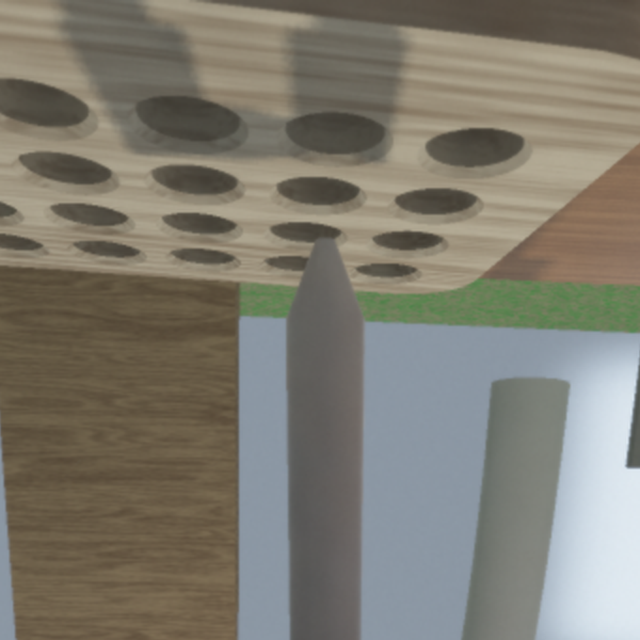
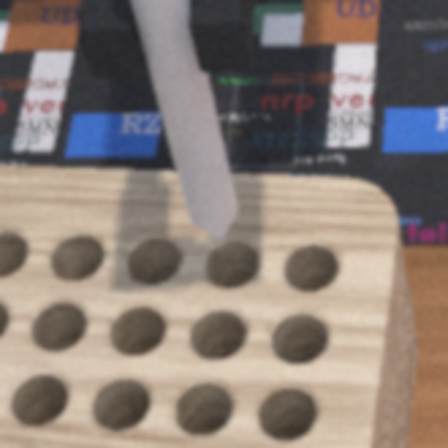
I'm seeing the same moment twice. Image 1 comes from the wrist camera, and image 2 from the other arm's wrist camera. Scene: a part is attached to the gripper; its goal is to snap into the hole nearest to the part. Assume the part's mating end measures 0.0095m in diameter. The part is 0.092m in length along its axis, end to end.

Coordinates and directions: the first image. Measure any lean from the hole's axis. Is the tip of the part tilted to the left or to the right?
The tip is tilted to the left.
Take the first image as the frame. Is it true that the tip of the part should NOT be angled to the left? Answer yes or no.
yes
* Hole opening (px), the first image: (334, 141)
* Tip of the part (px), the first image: (325, 241)
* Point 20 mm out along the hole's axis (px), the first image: (328, 334)
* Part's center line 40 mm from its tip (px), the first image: (325, 584)
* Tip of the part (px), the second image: (219, 234)
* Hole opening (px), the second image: (231, 262)
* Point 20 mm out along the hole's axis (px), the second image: (214, 205)
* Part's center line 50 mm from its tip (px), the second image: (179, 74)
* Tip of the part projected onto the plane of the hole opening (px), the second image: (227, 262)
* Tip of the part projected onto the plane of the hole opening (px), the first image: (328, 141)
